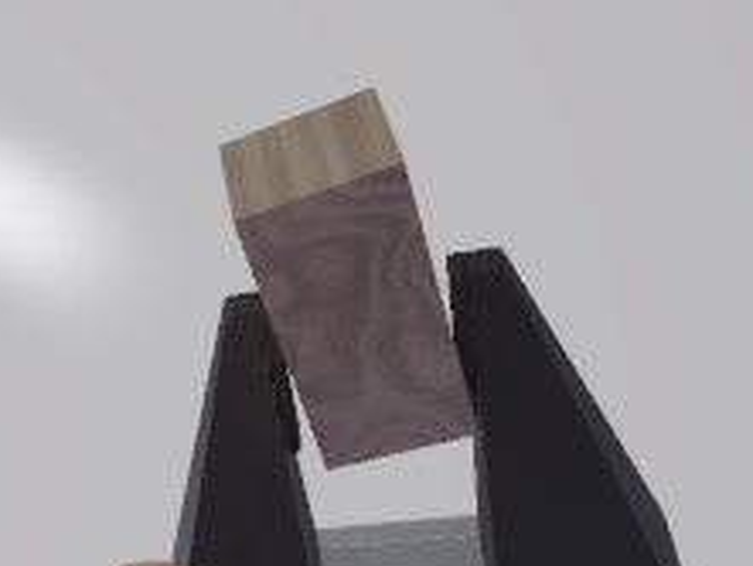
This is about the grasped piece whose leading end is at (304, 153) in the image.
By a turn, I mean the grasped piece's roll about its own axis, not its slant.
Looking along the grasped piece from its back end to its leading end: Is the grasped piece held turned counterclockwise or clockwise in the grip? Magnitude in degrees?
5° clockwise
